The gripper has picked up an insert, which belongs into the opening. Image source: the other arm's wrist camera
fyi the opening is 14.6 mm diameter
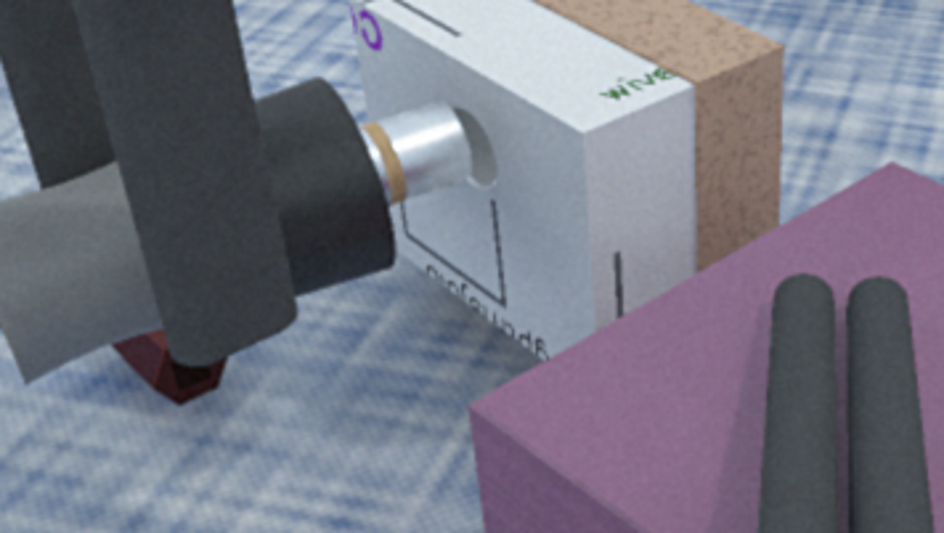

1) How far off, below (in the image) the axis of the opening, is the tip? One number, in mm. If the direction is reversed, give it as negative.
-2.6
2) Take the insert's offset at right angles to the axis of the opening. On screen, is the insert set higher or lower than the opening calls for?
higher
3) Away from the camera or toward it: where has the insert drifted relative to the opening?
Toward it
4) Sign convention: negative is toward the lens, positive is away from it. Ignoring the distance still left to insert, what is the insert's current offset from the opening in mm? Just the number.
-3.5
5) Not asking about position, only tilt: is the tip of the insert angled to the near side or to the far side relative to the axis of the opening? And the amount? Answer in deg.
9.5 degrees to the near side
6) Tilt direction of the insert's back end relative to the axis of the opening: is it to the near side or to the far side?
far side
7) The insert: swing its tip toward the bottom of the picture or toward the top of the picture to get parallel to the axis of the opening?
up
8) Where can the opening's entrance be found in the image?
(470, 149)
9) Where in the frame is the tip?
(454, 139)
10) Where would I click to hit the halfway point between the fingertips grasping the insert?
(176, 282)
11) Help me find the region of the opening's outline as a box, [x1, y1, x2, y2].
[446, 110, 494, 187]
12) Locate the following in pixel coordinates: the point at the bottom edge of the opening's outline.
(486, 186)
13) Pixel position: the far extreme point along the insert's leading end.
(444, 144)
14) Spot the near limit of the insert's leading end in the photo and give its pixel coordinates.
(465, 134)
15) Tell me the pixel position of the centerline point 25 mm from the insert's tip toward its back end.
(317, 186)
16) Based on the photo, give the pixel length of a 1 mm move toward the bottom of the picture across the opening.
5.6
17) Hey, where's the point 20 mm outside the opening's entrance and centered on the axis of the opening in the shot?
(372, 189)
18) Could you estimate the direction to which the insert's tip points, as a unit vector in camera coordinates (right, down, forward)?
[0.81, -0.35, 0.46]
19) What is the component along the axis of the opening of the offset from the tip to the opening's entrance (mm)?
3.9
